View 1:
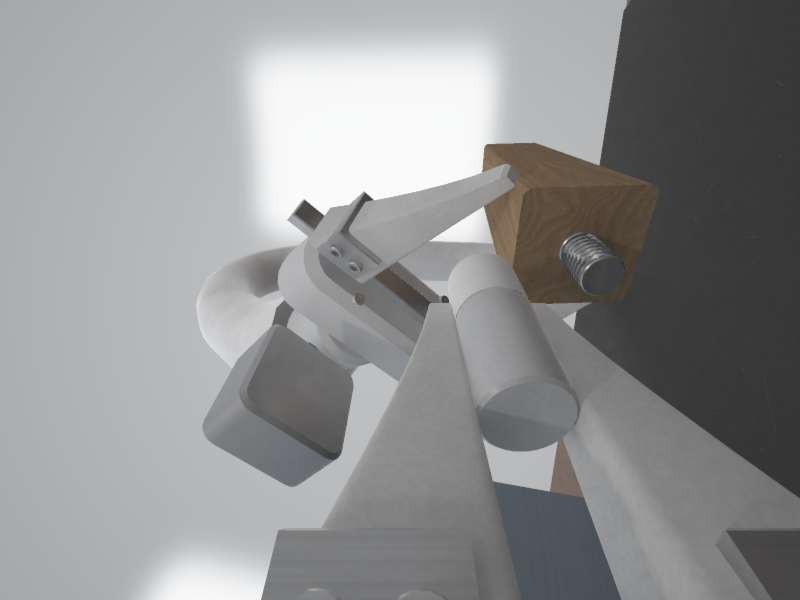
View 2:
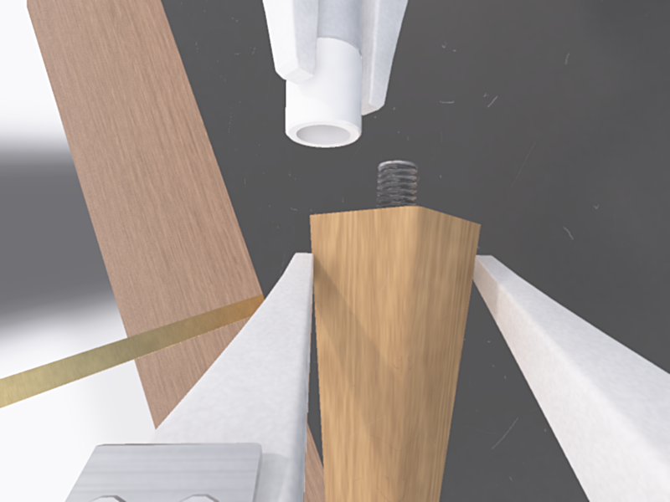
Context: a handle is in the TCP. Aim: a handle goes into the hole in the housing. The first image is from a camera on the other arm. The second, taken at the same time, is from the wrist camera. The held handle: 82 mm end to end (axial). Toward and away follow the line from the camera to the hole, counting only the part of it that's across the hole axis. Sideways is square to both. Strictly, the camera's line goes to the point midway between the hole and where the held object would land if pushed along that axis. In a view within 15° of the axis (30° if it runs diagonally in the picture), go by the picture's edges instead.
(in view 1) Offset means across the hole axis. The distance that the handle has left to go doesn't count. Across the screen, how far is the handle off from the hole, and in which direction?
22 mm to the right

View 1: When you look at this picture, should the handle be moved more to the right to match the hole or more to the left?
left

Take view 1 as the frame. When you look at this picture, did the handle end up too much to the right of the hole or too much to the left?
right

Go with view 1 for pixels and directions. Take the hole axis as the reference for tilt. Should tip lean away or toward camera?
toward

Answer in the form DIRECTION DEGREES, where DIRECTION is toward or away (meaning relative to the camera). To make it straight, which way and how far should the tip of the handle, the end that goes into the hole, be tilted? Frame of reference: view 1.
toward 2

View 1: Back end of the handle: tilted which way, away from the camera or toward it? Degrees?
Toward the camera, 2°
